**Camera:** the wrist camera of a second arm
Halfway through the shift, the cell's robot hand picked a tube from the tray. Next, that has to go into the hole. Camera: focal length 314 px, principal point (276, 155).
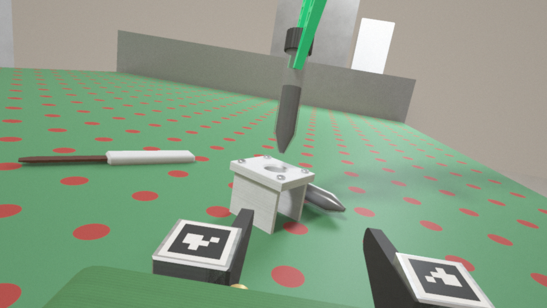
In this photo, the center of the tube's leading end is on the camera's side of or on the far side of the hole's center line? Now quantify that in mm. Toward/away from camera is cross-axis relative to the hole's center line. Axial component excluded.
Unclear from this view: somewhere between 2 mm to the camera's side and 8 mm to the far side. A closer look or another angle would help.
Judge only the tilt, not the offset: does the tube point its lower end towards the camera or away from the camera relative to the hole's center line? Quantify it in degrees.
14 degrees towards
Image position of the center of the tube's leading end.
(281, 154)
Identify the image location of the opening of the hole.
(275, 168)
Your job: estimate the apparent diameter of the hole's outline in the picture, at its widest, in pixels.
23
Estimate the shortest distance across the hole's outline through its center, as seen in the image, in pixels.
7
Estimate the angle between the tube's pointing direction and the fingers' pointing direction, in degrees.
15
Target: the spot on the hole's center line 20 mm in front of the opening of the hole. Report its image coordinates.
(280, 140)
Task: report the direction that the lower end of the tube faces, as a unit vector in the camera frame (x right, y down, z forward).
[-0.16, 0.99, 0.00]
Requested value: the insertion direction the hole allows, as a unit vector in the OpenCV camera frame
[-0.16, 0.95, 0.25]
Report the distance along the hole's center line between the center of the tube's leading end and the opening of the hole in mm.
11 mm
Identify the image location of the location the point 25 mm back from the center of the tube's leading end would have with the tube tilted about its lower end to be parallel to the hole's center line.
(287, 118)
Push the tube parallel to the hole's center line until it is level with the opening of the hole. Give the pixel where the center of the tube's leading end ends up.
(278, 168)
